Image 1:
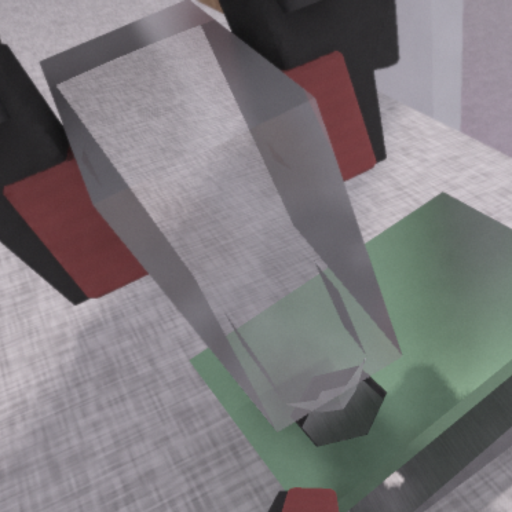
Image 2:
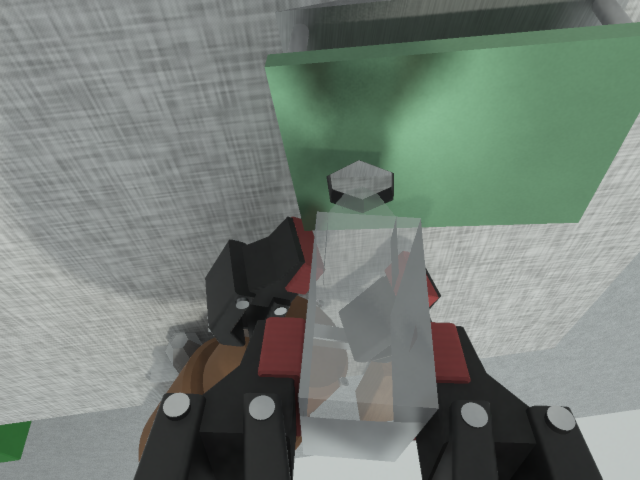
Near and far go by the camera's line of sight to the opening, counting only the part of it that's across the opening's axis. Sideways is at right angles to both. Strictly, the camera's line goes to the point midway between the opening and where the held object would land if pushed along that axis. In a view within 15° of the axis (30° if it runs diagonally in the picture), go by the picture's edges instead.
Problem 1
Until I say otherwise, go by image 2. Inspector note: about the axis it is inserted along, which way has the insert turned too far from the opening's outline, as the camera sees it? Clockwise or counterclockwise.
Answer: clockwise
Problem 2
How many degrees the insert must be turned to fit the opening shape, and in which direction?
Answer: 8° counterclockwise
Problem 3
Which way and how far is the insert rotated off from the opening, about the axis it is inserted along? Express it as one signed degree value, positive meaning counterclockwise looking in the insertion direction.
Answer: -8°
